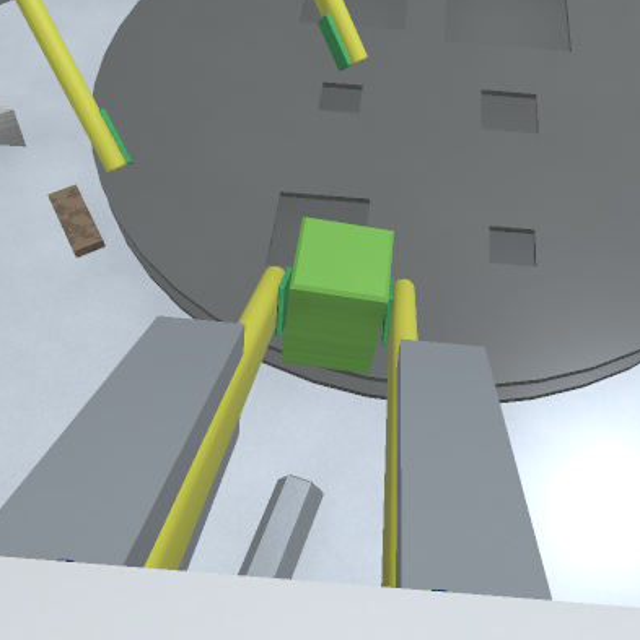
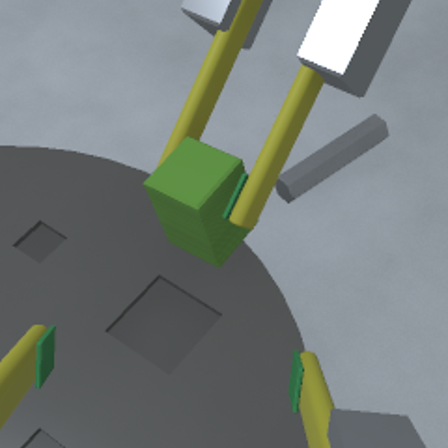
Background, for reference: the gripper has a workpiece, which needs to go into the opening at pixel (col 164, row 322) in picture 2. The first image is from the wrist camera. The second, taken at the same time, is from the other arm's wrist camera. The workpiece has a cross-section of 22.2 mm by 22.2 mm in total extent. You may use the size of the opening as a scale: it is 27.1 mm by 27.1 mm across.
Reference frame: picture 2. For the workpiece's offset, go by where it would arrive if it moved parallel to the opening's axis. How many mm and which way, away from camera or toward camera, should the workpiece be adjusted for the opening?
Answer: 30.2 mm toward the camera.

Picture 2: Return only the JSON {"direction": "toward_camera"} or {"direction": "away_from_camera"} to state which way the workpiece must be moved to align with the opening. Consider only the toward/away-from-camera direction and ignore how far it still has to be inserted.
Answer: {"direction": "toward_camera"}

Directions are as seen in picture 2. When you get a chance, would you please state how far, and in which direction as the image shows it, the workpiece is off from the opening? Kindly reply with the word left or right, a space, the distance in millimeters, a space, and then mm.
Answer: right 21.2 mm

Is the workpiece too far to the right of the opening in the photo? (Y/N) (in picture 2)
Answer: Y

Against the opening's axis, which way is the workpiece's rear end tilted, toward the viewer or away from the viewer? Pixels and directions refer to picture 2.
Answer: away

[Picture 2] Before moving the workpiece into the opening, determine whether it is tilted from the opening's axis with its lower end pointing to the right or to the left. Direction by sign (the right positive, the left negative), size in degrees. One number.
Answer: 9
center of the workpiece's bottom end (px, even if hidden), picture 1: (329, 334)
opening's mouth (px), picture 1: (319, 230)
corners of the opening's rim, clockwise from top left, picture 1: (280, 191), (370, 199), (361, 272), (265, 264)
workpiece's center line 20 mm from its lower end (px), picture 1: (338, 287)
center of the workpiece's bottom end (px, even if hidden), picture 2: (214, 233)
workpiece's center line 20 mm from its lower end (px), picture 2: (200, 195)
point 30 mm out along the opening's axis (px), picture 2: (151, 268)
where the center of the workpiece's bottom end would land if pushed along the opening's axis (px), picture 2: (214, 239)
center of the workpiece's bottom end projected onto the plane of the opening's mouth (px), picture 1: (330, 340)

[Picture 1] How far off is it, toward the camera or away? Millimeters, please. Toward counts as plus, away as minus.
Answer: +36.9 mm

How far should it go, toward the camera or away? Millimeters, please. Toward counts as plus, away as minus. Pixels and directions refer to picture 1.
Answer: -36.9 mm
